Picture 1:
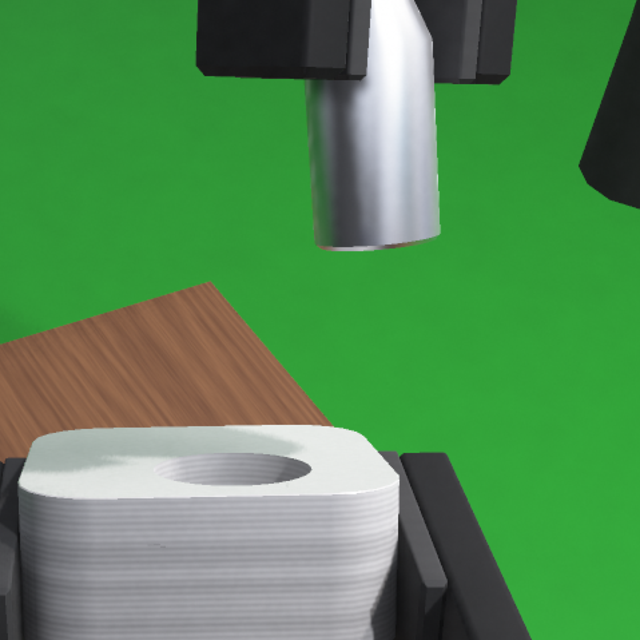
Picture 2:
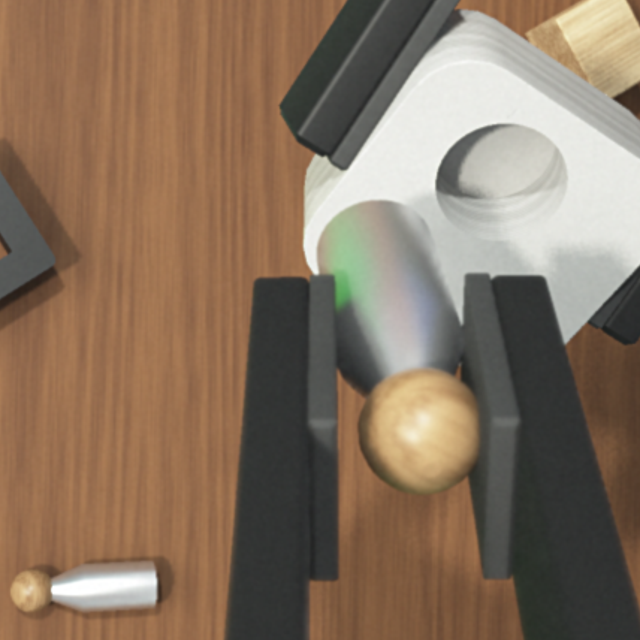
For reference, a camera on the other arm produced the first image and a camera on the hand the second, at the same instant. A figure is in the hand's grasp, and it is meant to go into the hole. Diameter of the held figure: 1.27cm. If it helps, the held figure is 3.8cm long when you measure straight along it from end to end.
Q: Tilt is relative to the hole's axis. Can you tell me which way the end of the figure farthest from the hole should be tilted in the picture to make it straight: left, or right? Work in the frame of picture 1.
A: Right
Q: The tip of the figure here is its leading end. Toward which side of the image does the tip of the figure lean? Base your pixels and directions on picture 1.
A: Right
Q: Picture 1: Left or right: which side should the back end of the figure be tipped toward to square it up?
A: Right
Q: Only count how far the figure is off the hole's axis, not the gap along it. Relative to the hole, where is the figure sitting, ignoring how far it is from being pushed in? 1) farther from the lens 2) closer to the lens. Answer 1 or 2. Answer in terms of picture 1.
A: 1
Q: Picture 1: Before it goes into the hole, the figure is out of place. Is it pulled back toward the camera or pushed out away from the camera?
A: Pushed out
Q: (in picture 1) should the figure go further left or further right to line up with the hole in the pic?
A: further left
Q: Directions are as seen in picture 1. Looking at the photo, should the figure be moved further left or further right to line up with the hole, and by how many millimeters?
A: Further left, 14 mm
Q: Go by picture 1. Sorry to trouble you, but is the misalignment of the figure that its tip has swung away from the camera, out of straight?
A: Yes
